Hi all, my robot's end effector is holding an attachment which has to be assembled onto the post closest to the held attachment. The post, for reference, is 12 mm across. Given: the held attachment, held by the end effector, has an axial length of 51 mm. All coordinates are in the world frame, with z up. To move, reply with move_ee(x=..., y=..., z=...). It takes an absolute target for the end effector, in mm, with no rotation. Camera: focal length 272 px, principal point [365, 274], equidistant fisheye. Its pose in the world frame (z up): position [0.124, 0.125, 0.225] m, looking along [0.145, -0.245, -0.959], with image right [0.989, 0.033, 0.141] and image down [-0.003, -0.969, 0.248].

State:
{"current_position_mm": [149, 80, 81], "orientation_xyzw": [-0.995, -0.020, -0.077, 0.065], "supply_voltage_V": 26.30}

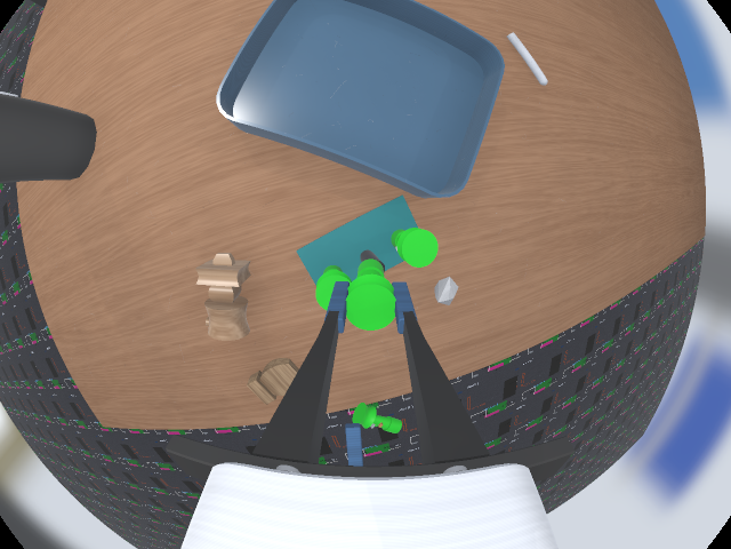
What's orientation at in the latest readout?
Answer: [-0.995, -0.020, -0.077, 0.065]
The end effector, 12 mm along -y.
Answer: move_ee(x=149, y=68, z=81)
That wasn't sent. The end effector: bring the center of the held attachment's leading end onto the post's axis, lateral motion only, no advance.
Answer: move_ee(x=154, y=80, z=81)
